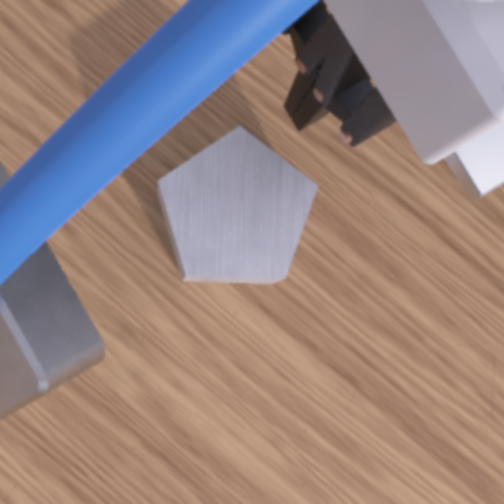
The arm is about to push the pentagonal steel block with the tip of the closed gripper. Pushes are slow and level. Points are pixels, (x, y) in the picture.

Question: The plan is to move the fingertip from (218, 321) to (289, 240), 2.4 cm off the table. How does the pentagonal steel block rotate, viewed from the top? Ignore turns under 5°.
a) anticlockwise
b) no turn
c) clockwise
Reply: a
